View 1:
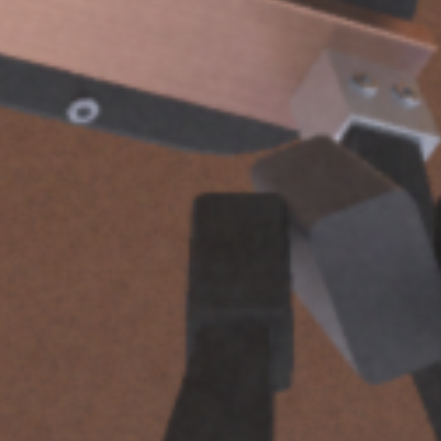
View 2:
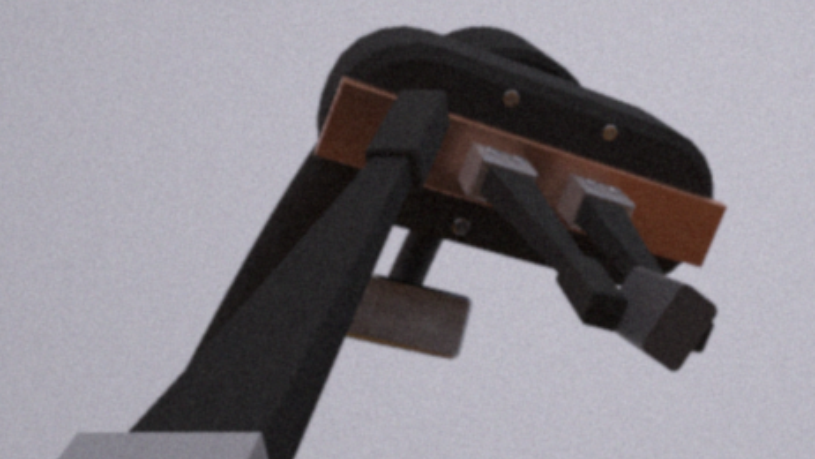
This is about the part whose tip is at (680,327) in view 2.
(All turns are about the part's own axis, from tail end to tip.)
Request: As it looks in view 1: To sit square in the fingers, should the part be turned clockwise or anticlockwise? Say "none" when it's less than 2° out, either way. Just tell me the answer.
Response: clockwise

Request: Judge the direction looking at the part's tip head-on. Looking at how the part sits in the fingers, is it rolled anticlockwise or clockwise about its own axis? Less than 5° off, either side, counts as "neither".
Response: clockwise

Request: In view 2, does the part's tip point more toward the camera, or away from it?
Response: toward

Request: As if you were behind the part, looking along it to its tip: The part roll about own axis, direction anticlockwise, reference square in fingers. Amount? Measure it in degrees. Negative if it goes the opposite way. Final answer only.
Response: 20
